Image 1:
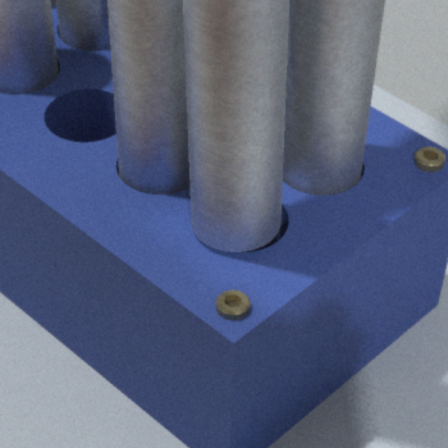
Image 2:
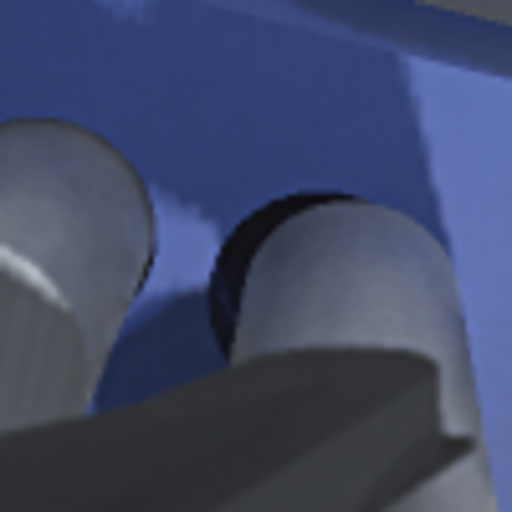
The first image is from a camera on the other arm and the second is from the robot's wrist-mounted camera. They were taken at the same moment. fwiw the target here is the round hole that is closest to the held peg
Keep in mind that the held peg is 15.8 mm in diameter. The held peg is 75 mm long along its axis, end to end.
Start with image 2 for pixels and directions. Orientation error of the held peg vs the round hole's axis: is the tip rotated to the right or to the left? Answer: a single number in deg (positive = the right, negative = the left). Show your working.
Tip at [352, 306]
10 mm back along its center line: [352, 343]
If it were straight, that would be at [351, 339]
The difference has a component of 0.2 px to the right
At about 14.7 px/mm, that's 0.2 / 14.7 = 0.0 mm
Its rear end leans asin(0.0 / 10) = 0° that way
Answer: 0
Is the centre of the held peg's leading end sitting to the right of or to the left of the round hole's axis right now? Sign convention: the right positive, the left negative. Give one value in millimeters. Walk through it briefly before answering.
Tip at [352, 306], round hole at [322, 302]
Gap along the axis ≈ 1.3 mm
Pushed straight in, it lands at [352, 302]
Its miss has a component of 29.9 px to the right
Scale that way ≈ 13.78 px/mm
Offset = 29.9 / 13.78 = 2.2 mm
Answer: 2.2
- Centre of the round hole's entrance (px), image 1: [241, 219]
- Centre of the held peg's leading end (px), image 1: [236, 221]
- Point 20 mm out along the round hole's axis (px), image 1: [245, 129]
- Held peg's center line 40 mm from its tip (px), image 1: [236, 22]
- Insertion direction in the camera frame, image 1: [0.00, 0.66, 0.75]
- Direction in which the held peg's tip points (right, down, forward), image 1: [0.02, 0.67, 0.75]
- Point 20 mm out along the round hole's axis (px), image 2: [317, 372]
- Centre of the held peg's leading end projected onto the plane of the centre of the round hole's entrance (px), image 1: [235, 226]
